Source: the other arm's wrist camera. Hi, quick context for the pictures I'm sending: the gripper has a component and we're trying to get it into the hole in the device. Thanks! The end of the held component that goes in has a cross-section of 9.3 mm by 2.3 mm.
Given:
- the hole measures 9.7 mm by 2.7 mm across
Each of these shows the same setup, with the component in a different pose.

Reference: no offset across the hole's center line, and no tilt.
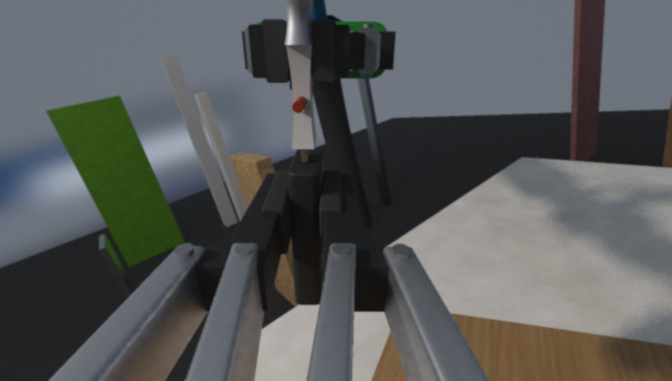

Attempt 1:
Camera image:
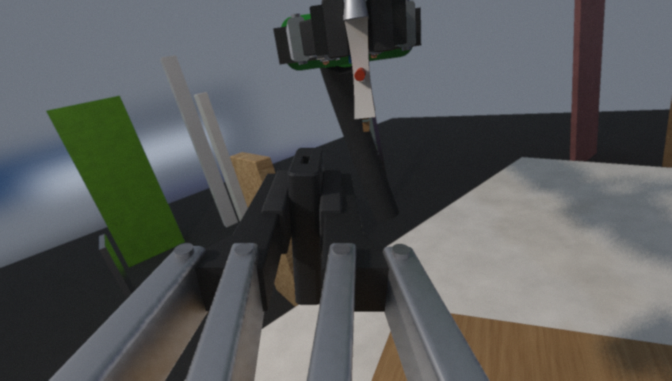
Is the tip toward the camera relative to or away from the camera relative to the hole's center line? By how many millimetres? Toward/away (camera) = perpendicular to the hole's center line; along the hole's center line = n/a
away, 12.2 mm
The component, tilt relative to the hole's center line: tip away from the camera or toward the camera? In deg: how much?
0 degrees
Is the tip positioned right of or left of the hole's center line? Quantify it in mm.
right, 23.4 mm
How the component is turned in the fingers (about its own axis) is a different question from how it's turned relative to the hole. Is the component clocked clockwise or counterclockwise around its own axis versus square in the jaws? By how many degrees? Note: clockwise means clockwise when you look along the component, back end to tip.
clockwise, 7 degrees
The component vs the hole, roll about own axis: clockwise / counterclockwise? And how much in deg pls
clockwise, 7 degrees
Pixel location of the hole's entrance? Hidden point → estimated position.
[305, 159]
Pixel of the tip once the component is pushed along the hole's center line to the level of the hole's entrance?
[365, 150]
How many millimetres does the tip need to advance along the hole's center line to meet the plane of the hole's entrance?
8.6 mm

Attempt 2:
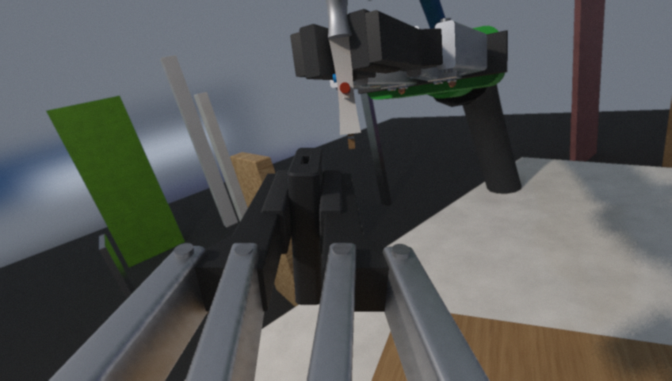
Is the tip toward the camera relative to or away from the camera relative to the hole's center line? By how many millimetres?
away, 7.6 mm
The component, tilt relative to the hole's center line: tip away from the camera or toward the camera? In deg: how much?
toward, 10 degrees
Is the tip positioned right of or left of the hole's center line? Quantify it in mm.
right, 17.8 mm
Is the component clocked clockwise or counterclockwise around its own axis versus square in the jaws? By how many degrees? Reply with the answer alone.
counterclockwise, 26 degrees
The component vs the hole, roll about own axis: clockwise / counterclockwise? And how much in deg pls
clockwise, 3 degrees
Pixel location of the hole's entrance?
[305, 159]
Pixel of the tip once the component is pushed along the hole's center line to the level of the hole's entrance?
[352, 153]
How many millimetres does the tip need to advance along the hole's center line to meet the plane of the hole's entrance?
2.3 mm

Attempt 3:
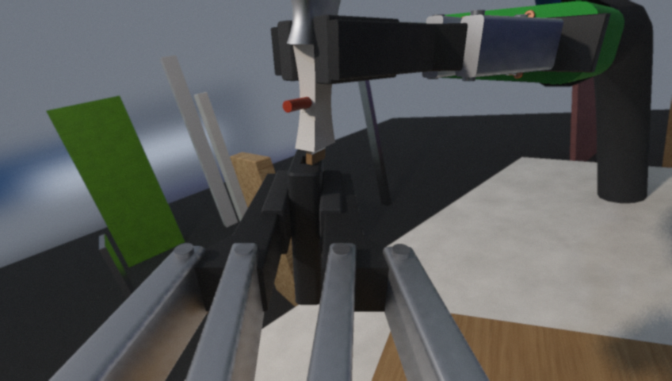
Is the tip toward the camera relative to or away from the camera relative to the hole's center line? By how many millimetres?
toward, 3.1 mm
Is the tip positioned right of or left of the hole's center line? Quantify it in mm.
right, 3.8 mm
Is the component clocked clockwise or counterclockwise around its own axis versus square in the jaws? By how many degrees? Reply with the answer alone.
counterclockwise, 21 degrees
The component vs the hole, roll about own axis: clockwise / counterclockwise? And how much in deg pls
clockwise, 28 degrees
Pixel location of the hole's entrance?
[305, 159]
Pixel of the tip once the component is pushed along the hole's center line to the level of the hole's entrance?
[315, 161]
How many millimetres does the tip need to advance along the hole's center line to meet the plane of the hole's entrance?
0.2 mm

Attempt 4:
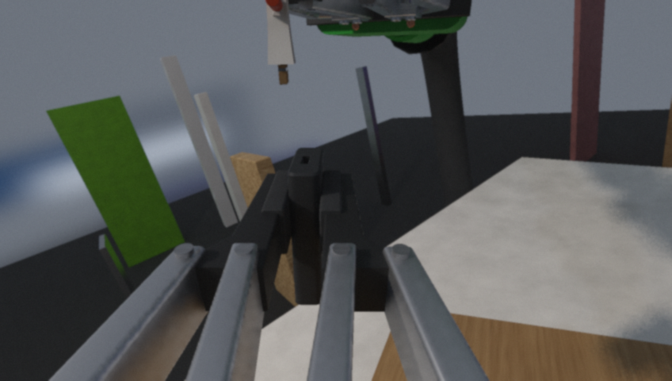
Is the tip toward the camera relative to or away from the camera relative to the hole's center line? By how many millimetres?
toward, 4.7 mm
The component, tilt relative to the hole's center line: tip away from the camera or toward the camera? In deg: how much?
0 degrees
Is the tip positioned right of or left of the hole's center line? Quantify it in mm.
left, 6.0 mm
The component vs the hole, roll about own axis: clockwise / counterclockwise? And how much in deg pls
counterclockwise, 4 degrees
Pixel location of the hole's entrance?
[305, 159]
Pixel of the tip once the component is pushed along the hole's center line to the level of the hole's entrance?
[289, 164]
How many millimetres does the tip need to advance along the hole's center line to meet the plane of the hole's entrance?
27.3 mm

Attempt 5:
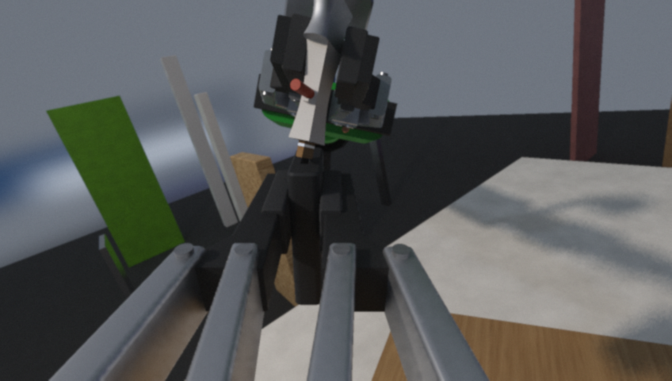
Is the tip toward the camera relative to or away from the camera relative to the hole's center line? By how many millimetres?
toward, 3.6 mm
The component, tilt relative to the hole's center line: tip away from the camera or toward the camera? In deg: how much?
toward, 17 degrees
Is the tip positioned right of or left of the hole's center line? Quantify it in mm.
left, 0.5 mm
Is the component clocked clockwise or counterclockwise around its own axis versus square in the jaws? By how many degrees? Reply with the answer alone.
clockwise, 20 degrees
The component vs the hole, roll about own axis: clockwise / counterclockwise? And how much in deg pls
clockwise, 20 degrees
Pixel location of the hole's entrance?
[305, 159]
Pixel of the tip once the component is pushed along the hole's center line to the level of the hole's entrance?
[304, 162]
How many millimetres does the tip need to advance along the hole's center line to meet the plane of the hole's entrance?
1.8 mm

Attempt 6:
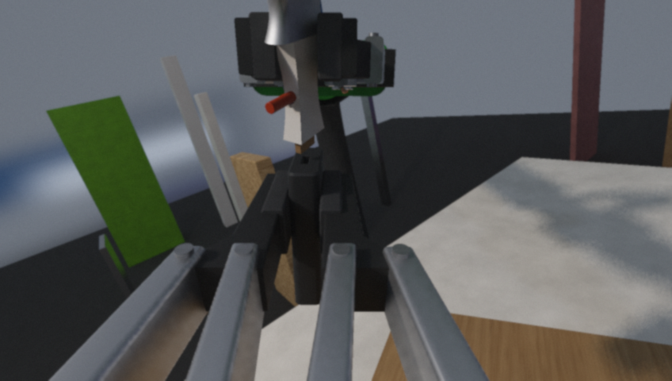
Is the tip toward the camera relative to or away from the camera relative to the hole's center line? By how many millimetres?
away, 1.7 mm
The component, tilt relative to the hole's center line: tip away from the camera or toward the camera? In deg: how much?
away, 13 degrees
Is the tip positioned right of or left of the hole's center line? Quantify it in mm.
right, 0.1 mm
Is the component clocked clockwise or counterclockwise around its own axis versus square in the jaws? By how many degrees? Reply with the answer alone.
clockwise, 30 degrees
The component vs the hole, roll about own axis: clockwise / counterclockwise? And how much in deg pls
clockwise, 30 degrees
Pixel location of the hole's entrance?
[305, 159]
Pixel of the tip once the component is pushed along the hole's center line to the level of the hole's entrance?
[305, 157]
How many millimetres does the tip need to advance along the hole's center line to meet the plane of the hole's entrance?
3.9 mm

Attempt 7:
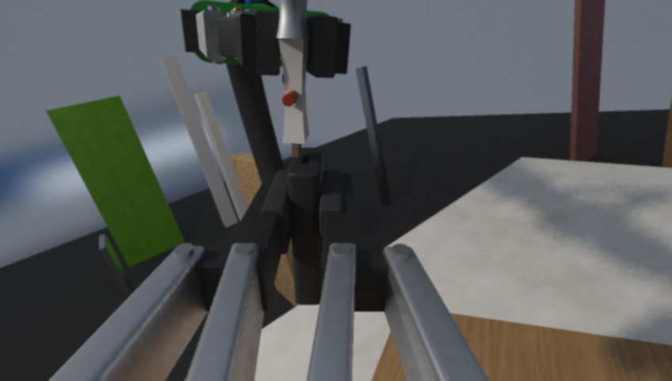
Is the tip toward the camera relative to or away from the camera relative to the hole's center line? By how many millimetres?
away, 1.2 mm
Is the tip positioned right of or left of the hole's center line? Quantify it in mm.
left, 3.1 mm
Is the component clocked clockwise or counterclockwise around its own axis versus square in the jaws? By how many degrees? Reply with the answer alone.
clockwise, 17 degrees
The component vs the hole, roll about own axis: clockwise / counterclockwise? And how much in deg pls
clockwise, 1 degree
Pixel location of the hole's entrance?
[305, 159]
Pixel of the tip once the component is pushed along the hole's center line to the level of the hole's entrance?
[297, 158]
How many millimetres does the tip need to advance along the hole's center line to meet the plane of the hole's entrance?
1.9 mm
